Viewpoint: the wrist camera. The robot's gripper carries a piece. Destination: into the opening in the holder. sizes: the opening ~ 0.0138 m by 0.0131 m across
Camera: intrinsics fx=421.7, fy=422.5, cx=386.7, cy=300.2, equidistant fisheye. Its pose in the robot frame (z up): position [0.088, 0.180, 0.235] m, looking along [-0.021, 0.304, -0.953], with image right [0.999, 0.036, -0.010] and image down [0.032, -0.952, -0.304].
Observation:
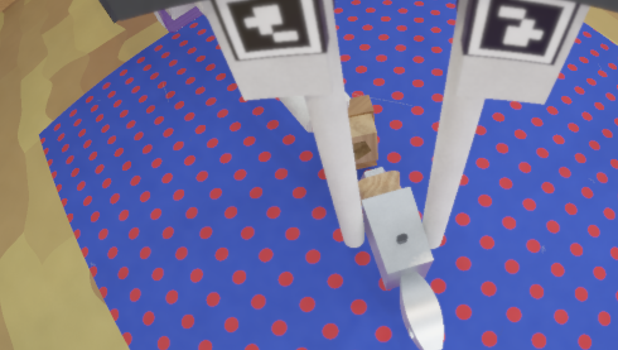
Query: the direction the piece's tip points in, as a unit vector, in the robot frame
[-0.34, 0.93, 0.15]
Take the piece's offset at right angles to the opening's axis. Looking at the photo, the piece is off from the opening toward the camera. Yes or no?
Yes
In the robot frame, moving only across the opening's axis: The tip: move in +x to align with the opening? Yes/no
no
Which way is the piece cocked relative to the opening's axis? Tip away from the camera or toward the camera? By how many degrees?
toward, 8.7°
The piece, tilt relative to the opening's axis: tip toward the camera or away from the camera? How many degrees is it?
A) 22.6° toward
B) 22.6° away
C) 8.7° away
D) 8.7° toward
D
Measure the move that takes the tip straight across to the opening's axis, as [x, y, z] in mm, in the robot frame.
[-3.1, -0.9, -8.6]
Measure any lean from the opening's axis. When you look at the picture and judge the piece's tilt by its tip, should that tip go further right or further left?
The tip should go further right.
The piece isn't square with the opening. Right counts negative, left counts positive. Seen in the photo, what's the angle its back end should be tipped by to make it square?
3.0°
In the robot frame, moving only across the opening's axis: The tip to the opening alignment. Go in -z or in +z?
-z
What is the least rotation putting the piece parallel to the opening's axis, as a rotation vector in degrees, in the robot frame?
[-8, -2, -4]
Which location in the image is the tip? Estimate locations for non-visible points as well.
[373, 174]
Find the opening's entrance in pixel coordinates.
[356, 150]
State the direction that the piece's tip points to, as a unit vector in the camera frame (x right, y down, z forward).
[-0.30, -0.94, 0.15]
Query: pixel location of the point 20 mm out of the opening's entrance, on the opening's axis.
[366, 185]
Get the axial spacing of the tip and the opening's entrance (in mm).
21.2 mm
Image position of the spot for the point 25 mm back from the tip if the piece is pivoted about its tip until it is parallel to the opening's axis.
[387, 226]
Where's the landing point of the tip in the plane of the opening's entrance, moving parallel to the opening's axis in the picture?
[362, 137]
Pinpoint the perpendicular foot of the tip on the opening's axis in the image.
[366, 187]
